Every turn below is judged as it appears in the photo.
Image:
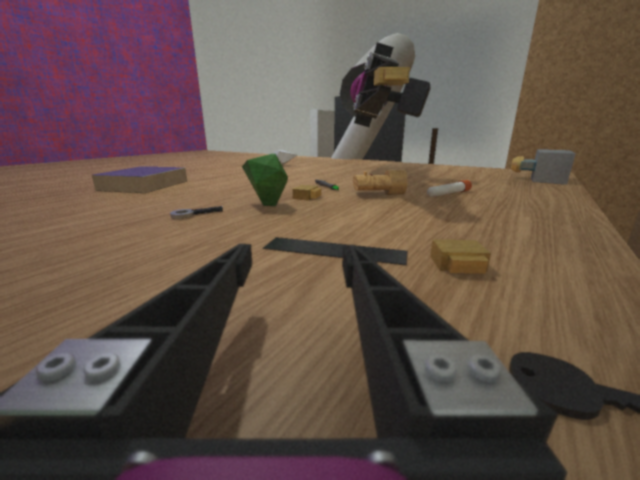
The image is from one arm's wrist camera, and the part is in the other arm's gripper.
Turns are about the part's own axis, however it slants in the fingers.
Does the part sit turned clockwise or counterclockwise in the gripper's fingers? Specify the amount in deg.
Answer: counterclockwise, 15°

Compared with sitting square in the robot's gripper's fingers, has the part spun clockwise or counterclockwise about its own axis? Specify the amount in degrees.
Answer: counterclockwise, 15°
